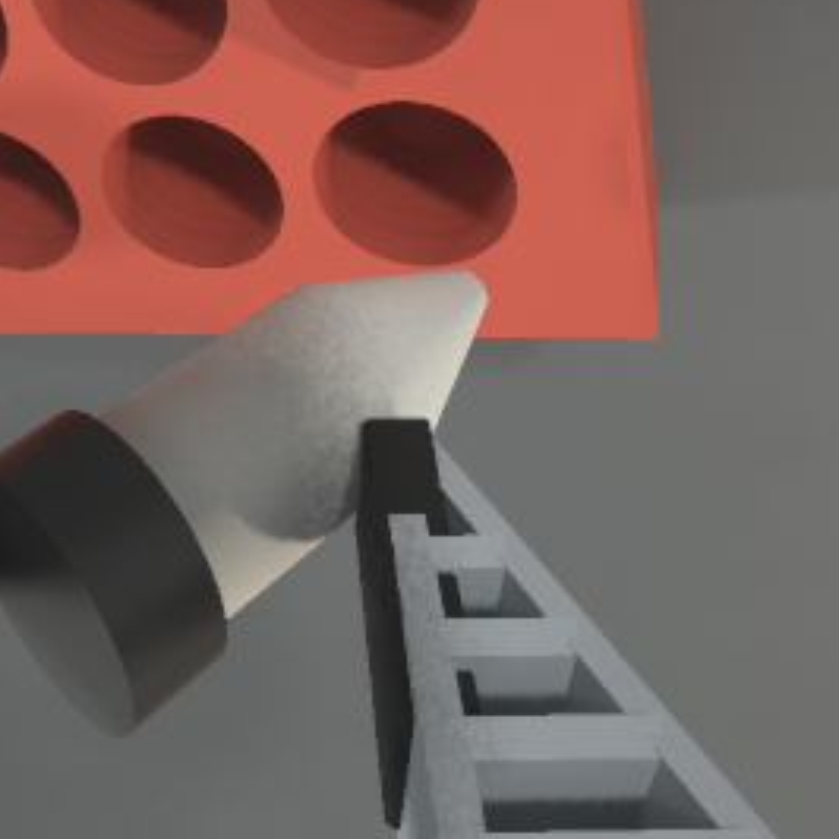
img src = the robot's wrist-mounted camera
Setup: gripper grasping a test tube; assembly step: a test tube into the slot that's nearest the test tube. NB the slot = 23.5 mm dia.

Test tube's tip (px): [468, 290]
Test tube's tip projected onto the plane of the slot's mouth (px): [482, 212]

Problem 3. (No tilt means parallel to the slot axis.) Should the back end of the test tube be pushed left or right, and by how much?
Right, 32°
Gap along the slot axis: 13.3 mm
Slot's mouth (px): [412, 187]
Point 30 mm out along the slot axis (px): [362, 377]
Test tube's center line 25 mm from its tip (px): [298, 414]

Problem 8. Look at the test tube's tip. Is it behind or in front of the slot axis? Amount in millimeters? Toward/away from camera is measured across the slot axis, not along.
Behind, 1.2 mm
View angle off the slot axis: 38°
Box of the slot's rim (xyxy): [312, 101, 517, 265]
